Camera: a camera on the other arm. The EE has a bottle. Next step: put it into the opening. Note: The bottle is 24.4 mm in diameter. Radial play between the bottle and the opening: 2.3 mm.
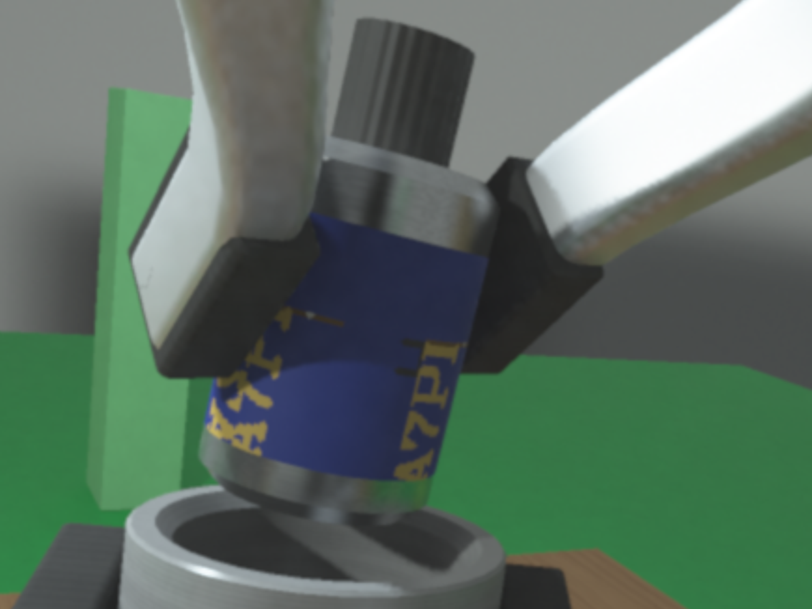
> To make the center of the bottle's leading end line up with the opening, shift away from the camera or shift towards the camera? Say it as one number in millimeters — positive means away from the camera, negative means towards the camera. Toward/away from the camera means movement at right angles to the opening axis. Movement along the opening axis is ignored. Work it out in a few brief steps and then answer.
Leading end at (312, 492), opening at (324, 529)
Gap along the axis ≈ 2.2 mm
Pushed straight in, it lands at (310, 512)
Its miss has a component of 15.5 px away from the camera
Scale that way ≈ 2.55 px/mm
Offset = 15.5 / 2.55 = 6.1 mm
Final answer: -6.1
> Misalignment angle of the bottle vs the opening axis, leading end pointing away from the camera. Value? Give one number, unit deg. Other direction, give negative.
1
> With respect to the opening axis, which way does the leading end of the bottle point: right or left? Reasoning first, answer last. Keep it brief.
Leading end at (312, 492)
30 mm back along its center line: (375, 215)
If it were straight, that would be at (345, 209)
The difference has a component of 30.5 px right
At about 9.93 px/mm, that's 30.5 / 9.93 = 3.1 mm
Its back end leans asin(3.1 / 30) = 6° that way, so its leading end points left
Final answer: Left
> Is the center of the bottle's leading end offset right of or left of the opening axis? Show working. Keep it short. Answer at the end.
Leading end at (312, 492), opening at (324, 529)
Gap along the axis ≈ 2.2 mm
Pushed straight in, it lands at (310, 512)
Its miss has a component of 16.1 px left
Scale that way ≈ 9.76 px/mm
Offset = 16.1 / 9.76 = 1.6 mm
Final answer: Left
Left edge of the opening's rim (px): (175, 515)
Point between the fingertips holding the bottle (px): (332, 317)
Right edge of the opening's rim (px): (465, 542)
